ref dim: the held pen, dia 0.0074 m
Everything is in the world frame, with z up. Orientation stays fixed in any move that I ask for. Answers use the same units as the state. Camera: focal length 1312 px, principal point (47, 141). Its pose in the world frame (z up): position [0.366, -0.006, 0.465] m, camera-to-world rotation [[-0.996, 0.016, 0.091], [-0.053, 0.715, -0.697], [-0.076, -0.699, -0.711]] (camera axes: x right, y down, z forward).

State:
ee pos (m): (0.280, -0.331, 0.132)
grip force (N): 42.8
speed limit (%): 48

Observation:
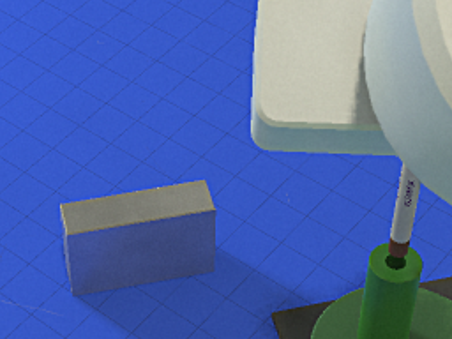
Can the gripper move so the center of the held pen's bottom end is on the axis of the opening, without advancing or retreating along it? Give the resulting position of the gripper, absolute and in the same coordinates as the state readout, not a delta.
(0.280, -0.331, 0.132)

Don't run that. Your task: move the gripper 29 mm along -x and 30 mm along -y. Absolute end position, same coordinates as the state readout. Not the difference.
(0.251, -0.361, 0.132)
